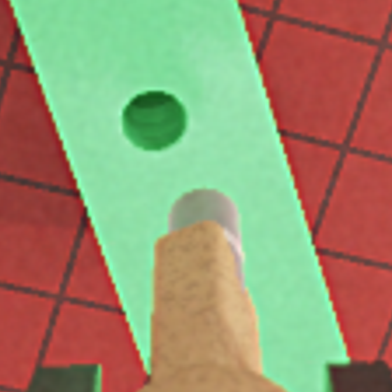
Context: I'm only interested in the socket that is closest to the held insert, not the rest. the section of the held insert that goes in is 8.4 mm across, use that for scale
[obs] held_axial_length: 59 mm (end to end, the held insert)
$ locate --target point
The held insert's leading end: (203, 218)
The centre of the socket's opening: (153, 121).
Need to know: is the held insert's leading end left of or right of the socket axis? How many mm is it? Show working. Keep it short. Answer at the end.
Tip at (203, 218), socket at (153, 121)
Gap along the axis ≈ 22.0 mm
Pushed straight in, it lands at (188, 140)
Its miss has a component of 31.1 px right
Scale that way ≈ 7.55 px/mm
Offset = 31.1 / 7.55 = 4.1 mm
So: 4.1 mm right
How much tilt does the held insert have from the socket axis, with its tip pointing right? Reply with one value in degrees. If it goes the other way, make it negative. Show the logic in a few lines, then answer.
Tip at (203, 218)
30 mm back along its center line: (208, 368)
If it were straight, that would be at (232, 367)
The difference has a component of 23.3 px left
At about 10.44 px/mm, that's 23.3 / 10.44 = 2.2 mm
Its tail end leans asin(2.2 / 30) = 4° that way, so its tip points right
So: 4
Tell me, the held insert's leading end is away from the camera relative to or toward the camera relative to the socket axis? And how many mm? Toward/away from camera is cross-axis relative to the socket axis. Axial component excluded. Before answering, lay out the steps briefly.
Tip at (203, 218), socket at (153, 121)
Gap along the axis ≈ 22.0 mm
Pushed straight in, it lands at (188, 140)
Its miss has a component of 24.2 px away from the camera
Scale that way ≈ 6.91 px/mm
Offset = 24.2 / 6.91 = 3.5 mm
So: 3.5 mm away
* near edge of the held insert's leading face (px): (198, 188)
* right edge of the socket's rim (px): (186, 116)
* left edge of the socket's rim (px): (121, 127)
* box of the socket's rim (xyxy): [121, 91, 186, 151]
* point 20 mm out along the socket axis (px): (163, 190)
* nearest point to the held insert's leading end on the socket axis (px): (164, 198)
